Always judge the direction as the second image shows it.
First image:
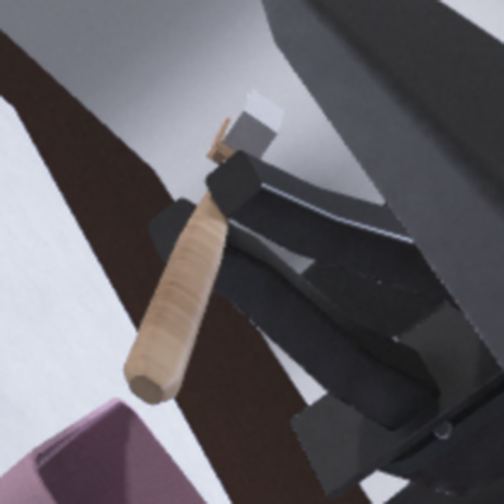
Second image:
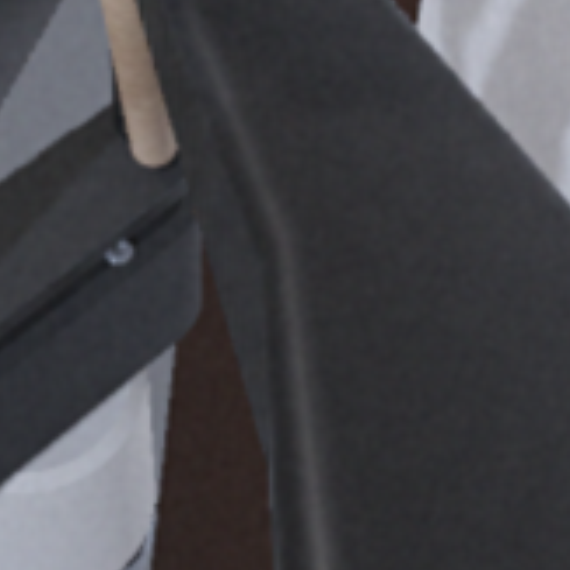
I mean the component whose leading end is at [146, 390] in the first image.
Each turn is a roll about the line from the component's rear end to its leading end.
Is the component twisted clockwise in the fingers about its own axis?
Yes
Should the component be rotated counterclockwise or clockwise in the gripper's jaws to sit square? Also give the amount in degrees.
15.3° counterclockwise
